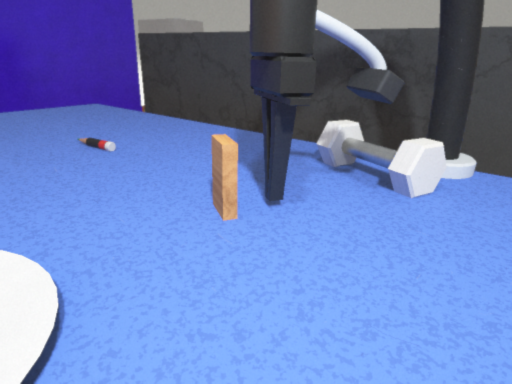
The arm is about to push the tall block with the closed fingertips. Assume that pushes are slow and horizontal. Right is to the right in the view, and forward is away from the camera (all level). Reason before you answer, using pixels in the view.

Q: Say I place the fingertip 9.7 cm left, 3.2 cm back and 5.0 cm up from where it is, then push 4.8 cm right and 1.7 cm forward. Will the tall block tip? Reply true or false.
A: Center of mass: (224, 176)
Path: (171, 158) to (225, 154)
The push is 5.9 cm up, and the edge of the base is 0.7 cm past the center of mass.
Tipping takes table friction over about 0.1, and most tables have more.
Answer: true
